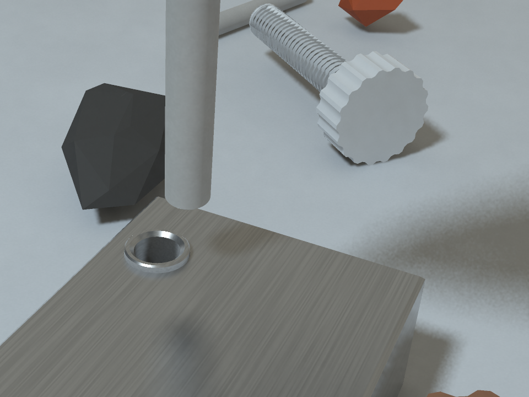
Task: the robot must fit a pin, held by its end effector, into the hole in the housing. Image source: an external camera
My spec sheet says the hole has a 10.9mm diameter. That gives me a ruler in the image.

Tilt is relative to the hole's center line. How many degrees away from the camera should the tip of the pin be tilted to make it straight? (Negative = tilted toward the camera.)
-7.5°
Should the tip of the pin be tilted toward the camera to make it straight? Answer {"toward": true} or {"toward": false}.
{"toward": true}
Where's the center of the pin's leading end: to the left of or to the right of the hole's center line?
Right
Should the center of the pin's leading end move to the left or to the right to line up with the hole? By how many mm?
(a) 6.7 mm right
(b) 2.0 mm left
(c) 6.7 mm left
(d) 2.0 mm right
c
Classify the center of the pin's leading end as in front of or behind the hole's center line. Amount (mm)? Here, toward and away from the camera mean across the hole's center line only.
In front, 5.7 mm
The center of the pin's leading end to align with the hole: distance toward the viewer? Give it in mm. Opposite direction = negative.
-5.7
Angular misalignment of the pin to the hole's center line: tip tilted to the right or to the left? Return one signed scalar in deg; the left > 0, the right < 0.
-0.1
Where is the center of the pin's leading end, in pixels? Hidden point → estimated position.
[187, 196]
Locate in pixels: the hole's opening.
[157, 246]
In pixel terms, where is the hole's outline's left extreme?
[133, 246]
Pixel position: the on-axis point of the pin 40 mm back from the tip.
[192, 35]
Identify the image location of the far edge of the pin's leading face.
[187, 184]
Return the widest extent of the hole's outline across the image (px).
47 px
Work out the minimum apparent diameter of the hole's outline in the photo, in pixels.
27 px
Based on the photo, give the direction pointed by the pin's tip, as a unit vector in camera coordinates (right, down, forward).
[-0.08, 0.76, 0.64]
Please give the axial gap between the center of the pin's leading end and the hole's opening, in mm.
17.6 mm
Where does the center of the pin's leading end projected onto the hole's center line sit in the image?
[157, 182]
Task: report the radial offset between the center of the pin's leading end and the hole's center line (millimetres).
8.8 mm
